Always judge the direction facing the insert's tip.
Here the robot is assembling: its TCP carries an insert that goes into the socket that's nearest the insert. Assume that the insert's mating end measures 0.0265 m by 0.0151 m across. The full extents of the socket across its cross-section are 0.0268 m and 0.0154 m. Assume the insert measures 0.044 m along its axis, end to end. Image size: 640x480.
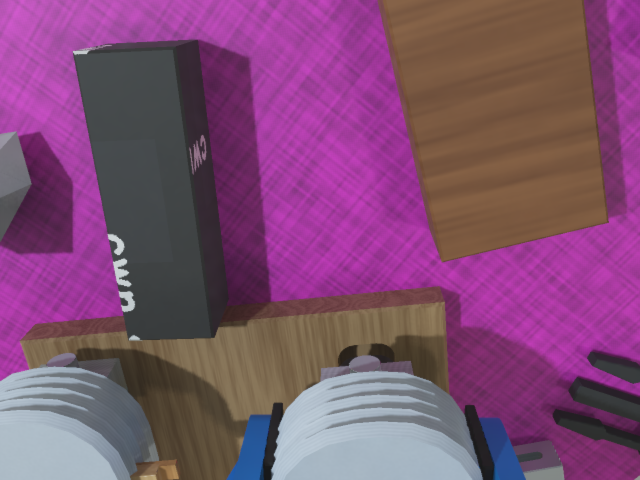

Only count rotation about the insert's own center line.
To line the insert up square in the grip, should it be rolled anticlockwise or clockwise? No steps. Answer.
Anticlockwise
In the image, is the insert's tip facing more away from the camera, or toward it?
Away
